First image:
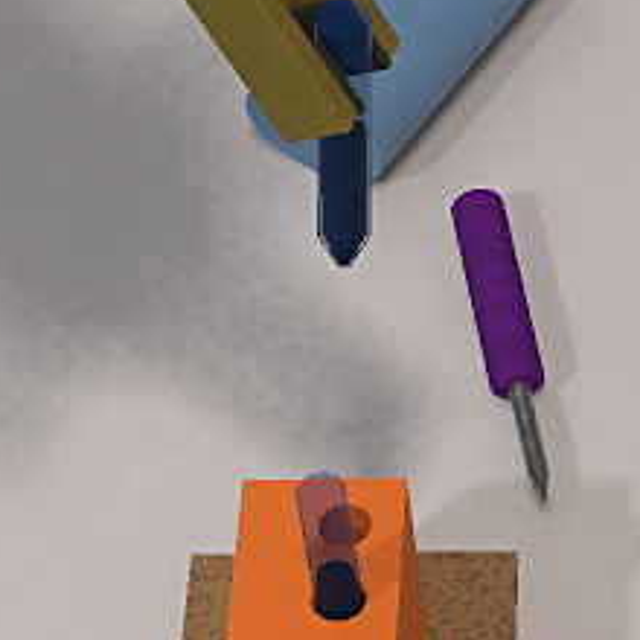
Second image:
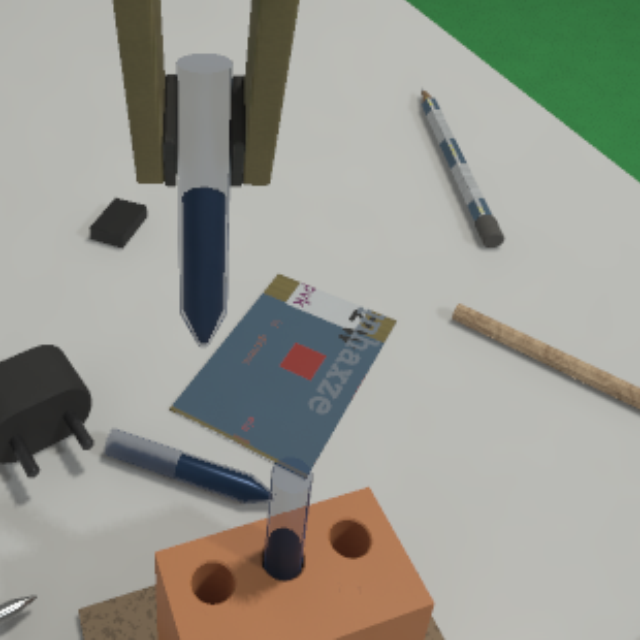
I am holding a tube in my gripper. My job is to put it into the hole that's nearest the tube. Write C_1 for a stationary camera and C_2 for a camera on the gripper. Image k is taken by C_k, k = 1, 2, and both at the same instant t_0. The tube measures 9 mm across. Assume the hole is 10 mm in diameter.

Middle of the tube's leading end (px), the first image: [344, 264]
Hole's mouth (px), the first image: [345, 523]
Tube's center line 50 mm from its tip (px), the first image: [343, 55]
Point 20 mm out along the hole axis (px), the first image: [334, 456]
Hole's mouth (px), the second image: [212, 581]
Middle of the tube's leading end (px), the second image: [203, 344]
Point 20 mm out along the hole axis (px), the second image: [214, 530]
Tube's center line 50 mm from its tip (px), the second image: [204, 107]
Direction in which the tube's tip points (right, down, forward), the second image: [-0.01, 0.90, 0.45]
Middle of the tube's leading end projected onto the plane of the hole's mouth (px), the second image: [200, 556]
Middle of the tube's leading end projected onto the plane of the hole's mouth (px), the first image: [381, 519]
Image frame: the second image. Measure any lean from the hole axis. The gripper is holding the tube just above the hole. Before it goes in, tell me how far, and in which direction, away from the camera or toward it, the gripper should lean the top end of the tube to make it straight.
6 degrees, toward the camera
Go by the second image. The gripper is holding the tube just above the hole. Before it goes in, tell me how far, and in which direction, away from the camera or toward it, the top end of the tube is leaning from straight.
6 degrees, away from the camera
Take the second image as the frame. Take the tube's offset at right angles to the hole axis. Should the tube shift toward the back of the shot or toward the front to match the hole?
Toward the front
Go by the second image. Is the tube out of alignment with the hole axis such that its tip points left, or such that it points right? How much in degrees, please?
Right, 1°
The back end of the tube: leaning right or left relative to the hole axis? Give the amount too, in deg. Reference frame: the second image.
Left, 1°
